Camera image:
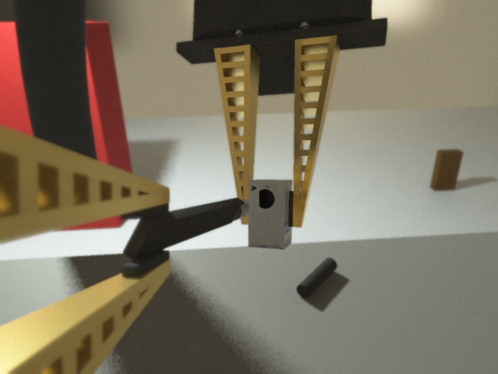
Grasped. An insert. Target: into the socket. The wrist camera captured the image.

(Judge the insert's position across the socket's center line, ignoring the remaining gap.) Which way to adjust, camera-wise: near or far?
Near.
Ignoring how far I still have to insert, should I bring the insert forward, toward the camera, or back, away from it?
I should bring it forward.
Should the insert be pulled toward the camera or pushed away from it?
pulled
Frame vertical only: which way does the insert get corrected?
Toward the top
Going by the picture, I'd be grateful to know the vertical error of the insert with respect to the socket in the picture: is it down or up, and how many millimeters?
Down, 1.3 mm
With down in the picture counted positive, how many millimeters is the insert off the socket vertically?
1.3 mm
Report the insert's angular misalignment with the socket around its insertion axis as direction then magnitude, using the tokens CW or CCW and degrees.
CW 31.4
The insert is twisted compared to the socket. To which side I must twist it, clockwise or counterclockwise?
Counterclockwise
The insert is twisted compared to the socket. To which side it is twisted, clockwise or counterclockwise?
Clockwise
